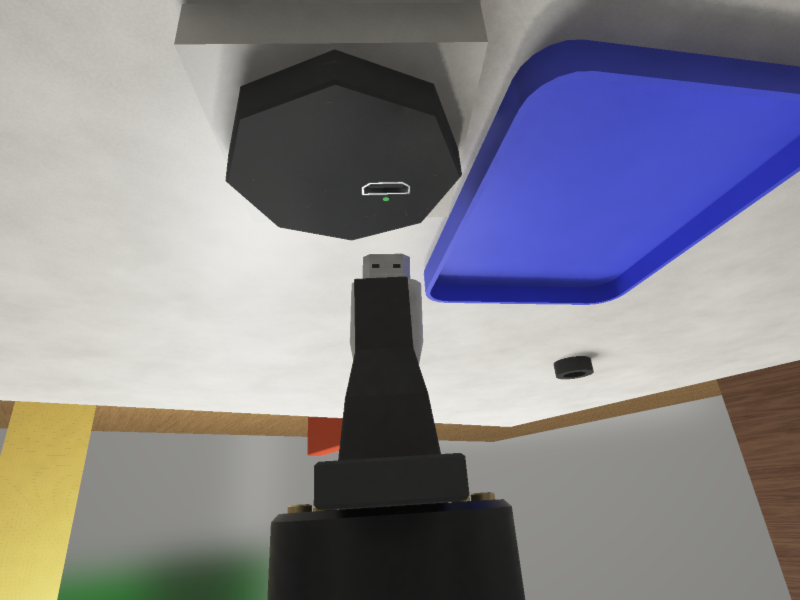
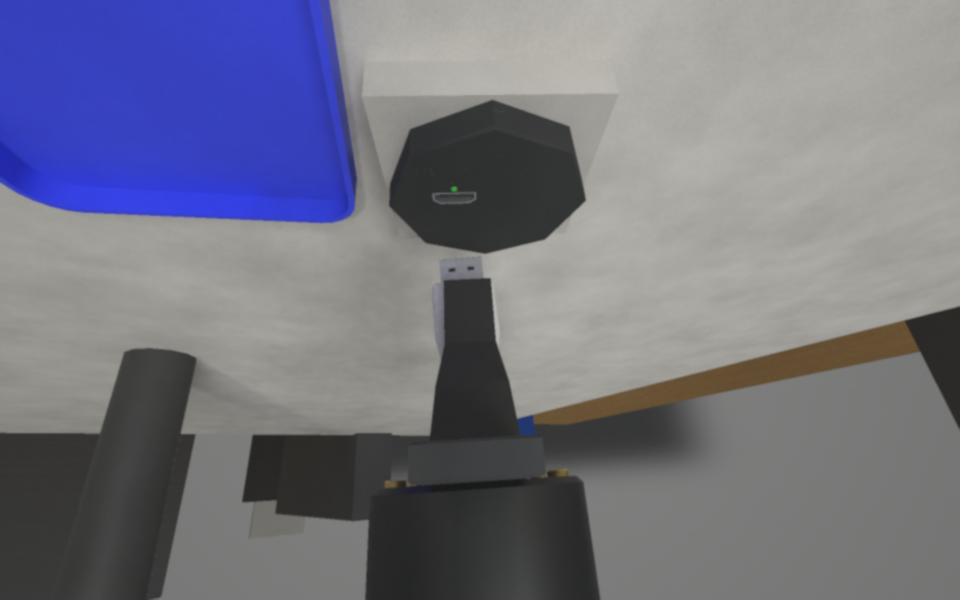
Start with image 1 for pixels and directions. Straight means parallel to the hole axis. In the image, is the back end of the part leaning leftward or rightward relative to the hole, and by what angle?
Leftward, 2.7°

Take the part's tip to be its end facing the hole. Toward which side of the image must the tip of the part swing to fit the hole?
Left

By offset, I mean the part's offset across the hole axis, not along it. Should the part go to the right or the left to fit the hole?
It should go to the right.

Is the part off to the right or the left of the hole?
It's off to the left.

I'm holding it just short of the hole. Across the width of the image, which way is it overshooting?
To the left.
